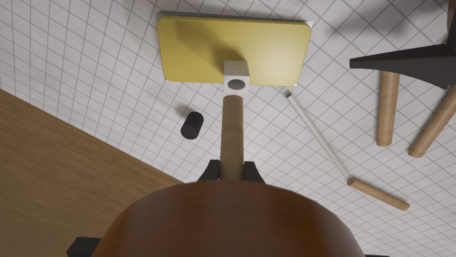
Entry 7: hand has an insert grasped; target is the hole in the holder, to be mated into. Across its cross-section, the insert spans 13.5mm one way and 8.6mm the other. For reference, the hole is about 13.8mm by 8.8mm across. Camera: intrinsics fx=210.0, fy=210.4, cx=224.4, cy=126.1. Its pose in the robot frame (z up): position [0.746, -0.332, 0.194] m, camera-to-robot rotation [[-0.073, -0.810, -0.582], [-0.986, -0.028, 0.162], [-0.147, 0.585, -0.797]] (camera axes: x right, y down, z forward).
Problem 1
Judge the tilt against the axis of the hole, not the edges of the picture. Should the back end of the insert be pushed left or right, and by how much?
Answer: Right, 3°
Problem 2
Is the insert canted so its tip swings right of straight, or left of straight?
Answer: Right
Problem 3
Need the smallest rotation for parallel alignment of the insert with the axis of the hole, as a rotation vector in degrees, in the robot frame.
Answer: [3, 22, 3]
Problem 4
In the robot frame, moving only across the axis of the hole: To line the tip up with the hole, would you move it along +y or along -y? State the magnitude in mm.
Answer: -y, 2.9 mm
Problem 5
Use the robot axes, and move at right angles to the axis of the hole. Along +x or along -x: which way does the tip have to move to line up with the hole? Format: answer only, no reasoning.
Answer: -x
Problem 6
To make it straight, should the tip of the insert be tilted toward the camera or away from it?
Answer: The tip should be tilted 22° away from the camera.
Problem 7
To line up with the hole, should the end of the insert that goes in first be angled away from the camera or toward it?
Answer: away
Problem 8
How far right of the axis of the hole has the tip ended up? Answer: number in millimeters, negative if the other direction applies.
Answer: -2.9
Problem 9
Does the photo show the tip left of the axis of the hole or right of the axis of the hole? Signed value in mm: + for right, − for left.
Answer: -2.9
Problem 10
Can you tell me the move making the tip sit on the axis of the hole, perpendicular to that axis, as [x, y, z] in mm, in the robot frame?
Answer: [-1.4, -2.9, -0.4]
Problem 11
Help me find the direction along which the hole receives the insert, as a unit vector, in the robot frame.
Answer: [0.02, 0.14, -0.99]
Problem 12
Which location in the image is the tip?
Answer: (233, 98)
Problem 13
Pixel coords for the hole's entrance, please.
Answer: (236, 84)
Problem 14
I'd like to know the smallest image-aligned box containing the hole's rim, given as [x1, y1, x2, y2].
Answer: [227, 79, 245, 90]
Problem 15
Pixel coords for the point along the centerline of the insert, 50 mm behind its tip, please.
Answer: (231, 170)
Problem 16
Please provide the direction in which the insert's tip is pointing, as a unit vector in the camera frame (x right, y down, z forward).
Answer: [0.04, -0.86, 0.52]
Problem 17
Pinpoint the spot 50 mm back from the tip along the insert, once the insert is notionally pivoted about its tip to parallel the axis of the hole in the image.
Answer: (235, 149)
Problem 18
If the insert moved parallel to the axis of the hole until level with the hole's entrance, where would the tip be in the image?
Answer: (232, 83)
